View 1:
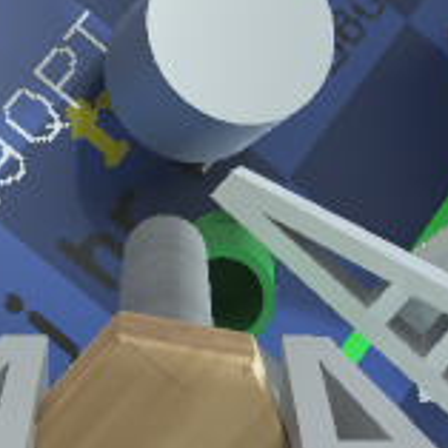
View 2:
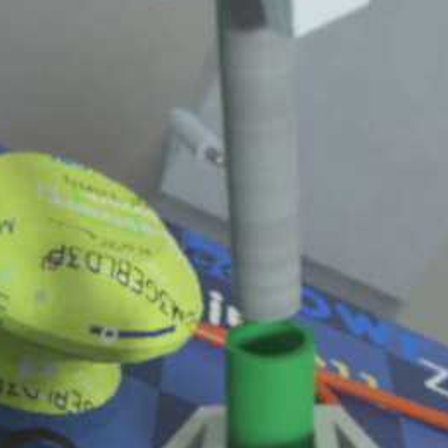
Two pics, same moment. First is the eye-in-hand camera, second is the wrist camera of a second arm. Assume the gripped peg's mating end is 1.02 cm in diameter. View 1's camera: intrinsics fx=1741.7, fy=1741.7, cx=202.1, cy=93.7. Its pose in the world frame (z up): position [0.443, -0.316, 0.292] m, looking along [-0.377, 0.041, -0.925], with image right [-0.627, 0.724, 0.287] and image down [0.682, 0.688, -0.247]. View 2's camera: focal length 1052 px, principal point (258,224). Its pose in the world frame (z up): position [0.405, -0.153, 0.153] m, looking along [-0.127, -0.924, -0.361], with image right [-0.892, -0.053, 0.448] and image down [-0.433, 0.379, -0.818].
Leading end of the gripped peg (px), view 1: (165,255)
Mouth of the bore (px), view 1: (222,298)
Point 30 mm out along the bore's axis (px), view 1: (216,356)
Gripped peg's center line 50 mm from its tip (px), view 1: (164,395)
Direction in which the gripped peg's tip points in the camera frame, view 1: [-0.02, -0.18, 0.98]
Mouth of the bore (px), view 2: (269,338)
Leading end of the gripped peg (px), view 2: (267,303)
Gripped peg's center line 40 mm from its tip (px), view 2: (255,51)
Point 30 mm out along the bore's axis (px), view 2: (268,141)
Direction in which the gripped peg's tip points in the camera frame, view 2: [0.04, 0.88, 0.47]
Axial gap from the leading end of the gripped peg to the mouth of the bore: 1.2 mm
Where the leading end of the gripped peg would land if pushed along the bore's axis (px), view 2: (267,310)
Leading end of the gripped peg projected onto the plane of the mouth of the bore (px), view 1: (165,253)
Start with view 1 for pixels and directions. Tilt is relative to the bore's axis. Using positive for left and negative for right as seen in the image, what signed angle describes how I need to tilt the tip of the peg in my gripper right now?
-3°
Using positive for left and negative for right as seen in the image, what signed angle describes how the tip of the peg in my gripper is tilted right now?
3°
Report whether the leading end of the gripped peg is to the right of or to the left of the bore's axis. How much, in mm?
Left, 7.0 mm
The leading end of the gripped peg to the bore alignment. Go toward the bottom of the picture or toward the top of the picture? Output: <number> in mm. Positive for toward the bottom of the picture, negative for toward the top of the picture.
5.7
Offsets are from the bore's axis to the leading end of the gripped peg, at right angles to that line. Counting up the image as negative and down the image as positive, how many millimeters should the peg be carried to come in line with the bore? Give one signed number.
+5.7 mm
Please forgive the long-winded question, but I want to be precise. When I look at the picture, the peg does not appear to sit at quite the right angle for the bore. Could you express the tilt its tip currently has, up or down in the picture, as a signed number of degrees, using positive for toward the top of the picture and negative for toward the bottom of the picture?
+5°
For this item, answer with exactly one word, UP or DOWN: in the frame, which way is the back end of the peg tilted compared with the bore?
DOWN
